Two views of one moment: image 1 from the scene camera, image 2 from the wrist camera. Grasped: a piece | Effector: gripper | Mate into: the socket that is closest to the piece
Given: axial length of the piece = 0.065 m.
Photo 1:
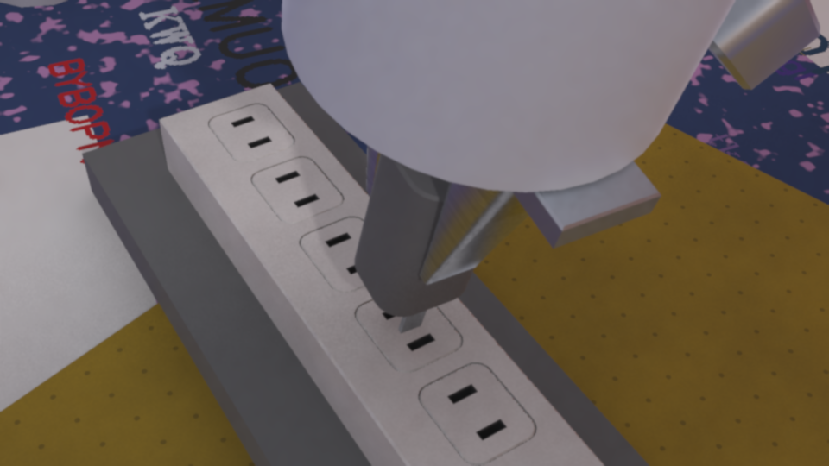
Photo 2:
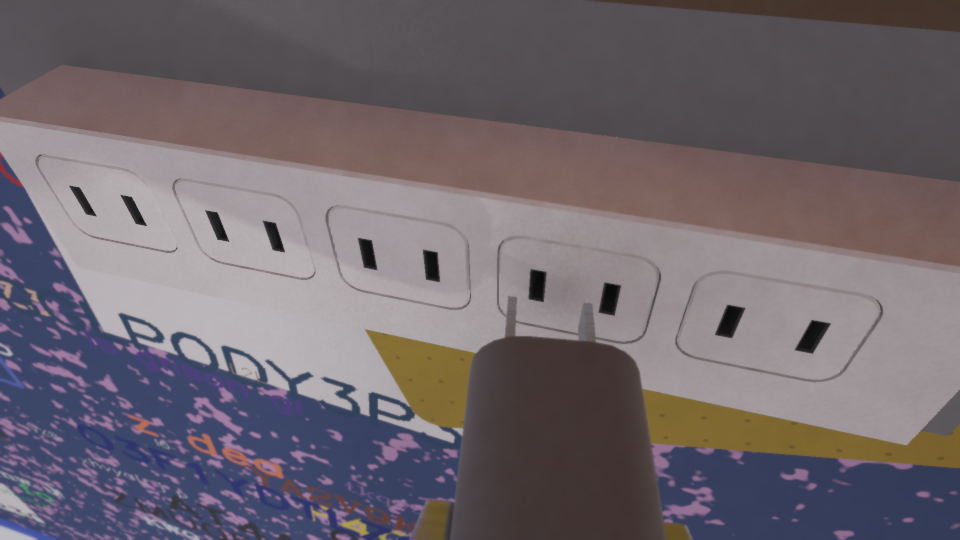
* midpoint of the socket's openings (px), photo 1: (408,326)
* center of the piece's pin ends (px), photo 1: (398,309)
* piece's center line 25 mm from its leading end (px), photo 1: (415,256)
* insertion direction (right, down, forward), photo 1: [-0.04, 0.71, 0.70]
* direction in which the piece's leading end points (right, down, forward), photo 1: [-0.19, 0.60, 0.78]
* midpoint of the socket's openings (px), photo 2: (572,292)
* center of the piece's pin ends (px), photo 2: (548,311)
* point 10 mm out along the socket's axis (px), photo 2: (563,335)
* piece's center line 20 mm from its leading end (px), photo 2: (549,407)
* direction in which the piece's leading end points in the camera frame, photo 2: [0.08, -0.65, 0.75]
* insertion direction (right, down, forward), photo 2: [0.27, -0.67, 0.69]
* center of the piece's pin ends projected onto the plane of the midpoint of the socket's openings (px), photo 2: (552,293)
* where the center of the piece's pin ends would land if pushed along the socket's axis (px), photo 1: (397,320)
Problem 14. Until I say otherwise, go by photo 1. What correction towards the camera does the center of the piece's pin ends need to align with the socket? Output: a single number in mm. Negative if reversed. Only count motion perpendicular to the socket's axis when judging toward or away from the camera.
2
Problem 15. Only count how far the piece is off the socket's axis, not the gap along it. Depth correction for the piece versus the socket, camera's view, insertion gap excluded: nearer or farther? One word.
nearer
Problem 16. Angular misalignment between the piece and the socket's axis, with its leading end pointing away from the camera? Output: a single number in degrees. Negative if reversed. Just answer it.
7.5
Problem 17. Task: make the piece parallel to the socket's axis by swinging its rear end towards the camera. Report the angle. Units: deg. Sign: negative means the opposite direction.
-7.5
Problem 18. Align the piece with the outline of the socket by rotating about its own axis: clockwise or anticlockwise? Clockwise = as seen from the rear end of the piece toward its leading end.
anticlockwise
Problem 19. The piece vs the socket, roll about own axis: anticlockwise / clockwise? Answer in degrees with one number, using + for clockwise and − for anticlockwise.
2.7
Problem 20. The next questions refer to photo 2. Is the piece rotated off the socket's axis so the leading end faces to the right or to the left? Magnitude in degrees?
10.8° left
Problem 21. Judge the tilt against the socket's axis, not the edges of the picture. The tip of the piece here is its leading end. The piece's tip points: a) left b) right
a
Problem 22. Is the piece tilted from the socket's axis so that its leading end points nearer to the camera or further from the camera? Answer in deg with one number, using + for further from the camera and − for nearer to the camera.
4.0
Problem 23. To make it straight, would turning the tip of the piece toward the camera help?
Yes
